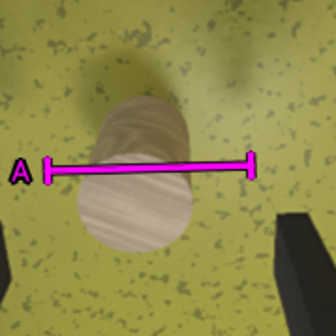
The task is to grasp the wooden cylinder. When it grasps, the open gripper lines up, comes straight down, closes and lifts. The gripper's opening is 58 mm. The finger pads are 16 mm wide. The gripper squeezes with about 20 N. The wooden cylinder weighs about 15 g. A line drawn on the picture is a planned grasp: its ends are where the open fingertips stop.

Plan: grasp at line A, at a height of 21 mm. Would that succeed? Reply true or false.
true
